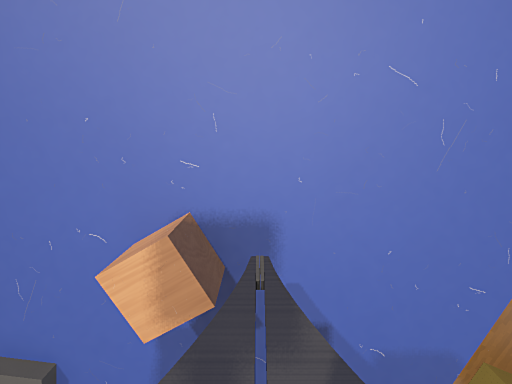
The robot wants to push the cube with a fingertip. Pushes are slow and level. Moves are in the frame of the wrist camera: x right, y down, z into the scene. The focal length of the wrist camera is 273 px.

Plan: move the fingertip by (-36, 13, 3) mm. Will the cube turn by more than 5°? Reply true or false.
true

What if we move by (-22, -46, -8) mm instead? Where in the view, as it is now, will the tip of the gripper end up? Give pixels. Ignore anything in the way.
(208, 157)

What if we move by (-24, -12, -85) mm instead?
(104, 324)
